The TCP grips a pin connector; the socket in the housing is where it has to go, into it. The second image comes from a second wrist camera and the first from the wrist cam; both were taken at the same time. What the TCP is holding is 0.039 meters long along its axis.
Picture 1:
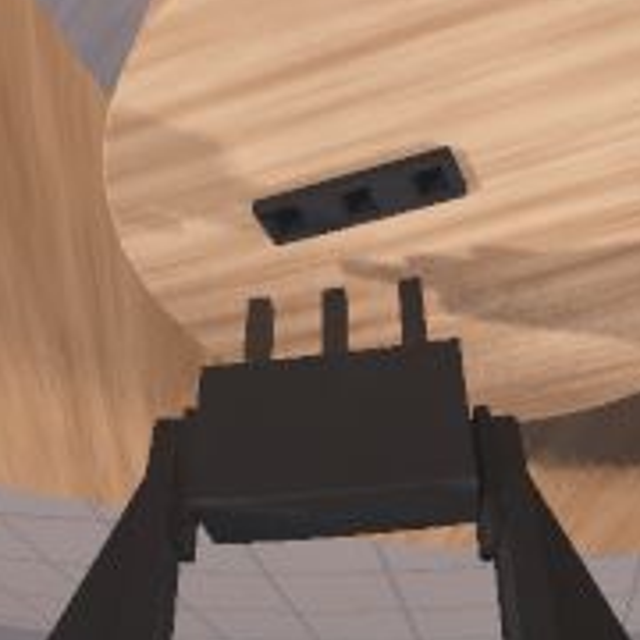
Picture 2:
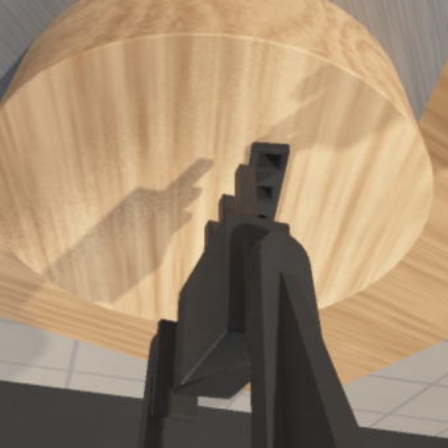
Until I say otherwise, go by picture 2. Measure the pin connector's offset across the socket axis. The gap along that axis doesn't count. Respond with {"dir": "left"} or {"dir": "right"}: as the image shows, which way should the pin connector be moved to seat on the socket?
{"dir": "right"}

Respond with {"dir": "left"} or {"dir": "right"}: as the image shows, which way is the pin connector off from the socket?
{"dir": "left"}

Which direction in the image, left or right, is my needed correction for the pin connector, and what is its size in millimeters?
Right, 8.8 mm

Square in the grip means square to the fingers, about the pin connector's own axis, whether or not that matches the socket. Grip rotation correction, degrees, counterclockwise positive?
-10°

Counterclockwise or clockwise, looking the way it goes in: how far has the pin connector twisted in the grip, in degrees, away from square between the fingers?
counterclockwise, 10 degrees

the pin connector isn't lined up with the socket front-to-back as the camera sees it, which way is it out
forward, toward the camera

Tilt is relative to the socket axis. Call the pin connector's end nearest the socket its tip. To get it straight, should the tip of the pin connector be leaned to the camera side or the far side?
Lean it 5° to the far side.

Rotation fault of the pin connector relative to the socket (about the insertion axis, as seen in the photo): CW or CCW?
CW

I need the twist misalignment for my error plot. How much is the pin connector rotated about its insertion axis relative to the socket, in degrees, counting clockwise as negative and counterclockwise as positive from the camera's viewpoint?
-14°
